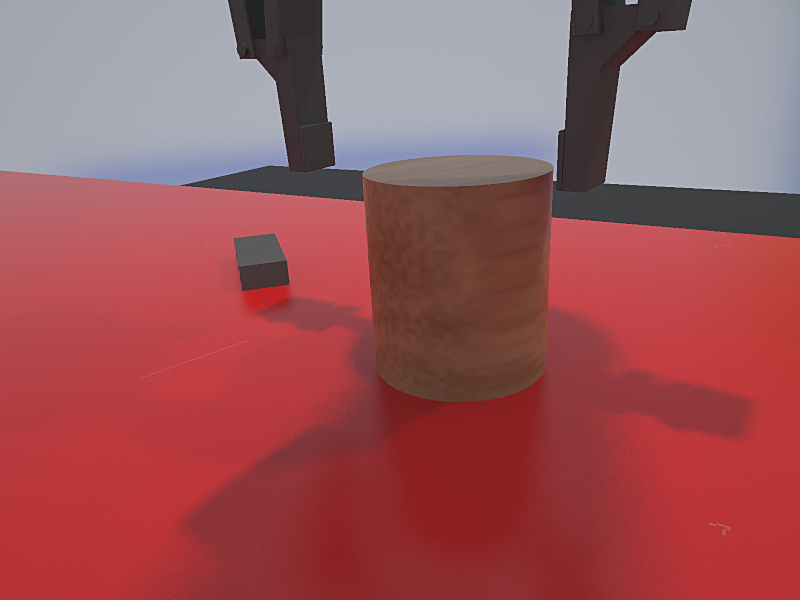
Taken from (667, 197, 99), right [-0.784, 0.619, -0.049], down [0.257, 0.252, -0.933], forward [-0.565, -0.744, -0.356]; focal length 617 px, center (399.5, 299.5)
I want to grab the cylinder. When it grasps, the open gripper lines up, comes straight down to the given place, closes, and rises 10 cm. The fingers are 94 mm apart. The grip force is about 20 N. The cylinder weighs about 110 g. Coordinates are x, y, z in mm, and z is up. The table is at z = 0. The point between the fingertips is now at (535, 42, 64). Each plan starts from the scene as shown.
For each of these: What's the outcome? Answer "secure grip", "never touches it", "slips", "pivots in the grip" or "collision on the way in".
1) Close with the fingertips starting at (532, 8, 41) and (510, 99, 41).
secure grip
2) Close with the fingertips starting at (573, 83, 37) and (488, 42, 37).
secure grip
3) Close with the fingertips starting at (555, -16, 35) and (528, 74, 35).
collision on the way in
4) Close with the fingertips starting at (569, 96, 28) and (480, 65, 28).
slips
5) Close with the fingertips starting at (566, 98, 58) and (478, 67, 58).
slips
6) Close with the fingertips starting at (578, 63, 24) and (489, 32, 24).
secure grip
